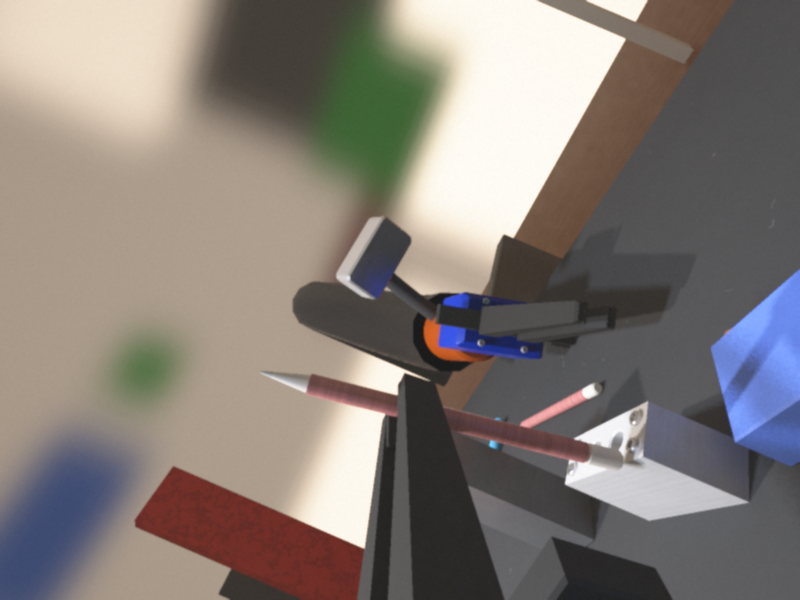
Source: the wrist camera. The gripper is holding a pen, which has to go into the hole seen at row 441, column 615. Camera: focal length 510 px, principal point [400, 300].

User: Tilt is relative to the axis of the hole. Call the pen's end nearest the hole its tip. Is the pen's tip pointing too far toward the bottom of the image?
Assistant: No
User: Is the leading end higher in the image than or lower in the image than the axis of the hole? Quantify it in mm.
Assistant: 6.0 mm lower
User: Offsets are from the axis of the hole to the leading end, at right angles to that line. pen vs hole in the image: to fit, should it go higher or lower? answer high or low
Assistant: high
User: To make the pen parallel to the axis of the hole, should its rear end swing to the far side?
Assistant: Yes
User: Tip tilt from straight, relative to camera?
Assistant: 2° away from the camera.
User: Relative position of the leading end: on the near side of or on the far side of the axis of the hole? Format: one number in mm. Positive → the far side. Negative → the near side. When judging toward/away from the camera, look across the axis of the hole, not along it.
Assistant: -12.8
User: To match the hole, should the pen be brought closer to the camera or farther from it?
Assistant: Farther
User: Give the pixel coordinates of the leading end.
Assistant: [619, 461]
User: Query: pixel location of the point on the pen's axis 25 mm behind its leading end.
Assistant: [550, 444]
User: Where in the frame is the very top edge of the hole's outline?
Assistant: [619, 430]
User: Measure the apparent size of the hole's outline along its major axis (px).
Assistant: 23
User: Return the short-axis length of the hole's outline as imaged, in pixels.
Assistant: 11
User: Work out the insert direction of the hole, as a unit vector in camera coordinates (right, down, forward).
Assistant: [0.92, 0.40, 0.00]
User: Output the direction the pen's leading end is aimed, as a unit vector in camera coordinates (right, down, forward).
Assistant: [0.97, 0.25, 0.04]
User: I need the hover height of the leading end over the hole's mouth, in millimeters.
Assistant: 2.6
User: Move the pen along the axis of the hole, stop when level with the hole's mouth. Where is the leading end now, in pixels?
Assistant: [626, 464]
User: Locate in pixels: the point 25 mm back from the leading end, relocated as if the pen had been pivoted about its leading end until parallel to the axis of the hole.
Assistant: [552, 432]
